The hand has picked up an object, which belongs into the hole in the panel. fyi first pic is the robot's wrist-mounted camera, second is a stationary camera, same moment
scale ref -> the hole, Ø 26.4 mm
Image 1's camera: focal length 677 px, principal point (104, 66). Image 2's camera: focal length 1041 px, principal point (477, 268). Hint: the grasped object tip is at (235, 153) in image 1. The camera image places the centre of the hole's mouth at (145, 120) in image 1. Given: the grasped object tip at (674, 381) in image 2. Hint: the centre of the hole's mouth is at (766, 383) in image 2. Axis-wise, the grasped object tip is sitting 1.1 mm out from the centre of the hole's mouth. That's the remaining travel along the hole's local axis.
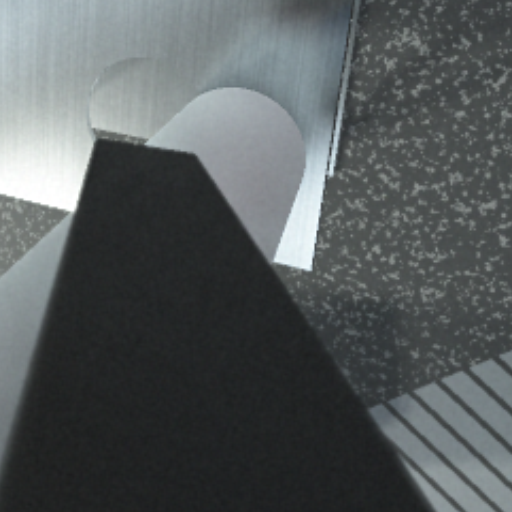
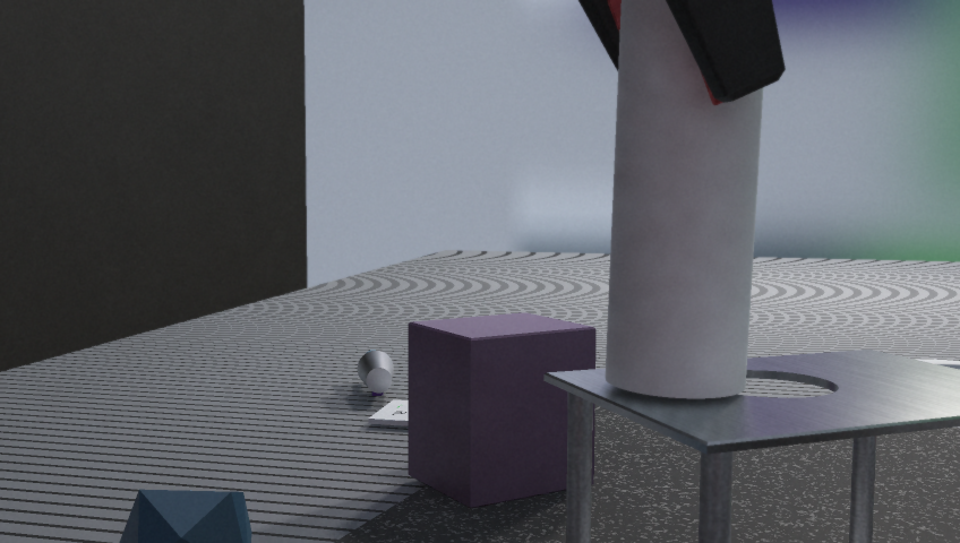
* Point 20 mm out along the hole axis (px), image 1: (108, 156)
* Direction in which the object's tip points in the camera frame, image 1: [0.39, -0.21, 0.90]
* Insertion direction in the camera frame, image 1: [0.38, -0.24, 0.89]
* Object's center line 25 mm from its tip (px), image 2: (681, 250)
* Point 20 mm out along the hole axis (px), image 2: (769, 280)
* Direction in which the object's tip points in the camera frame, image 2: [-0.03, 0.99, 0.12]
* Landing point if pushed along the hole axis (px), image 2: (674, 387)
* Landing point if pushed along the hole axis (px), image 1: (236, 151)

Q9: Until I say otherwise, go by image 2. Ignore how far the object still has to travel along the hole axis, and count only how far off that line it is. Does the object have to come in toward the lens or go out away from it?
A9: out

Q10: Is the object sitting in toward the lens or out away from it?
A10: in

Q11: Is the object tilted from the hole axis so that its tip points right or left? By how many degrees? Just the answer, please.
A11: Left, 1.6°
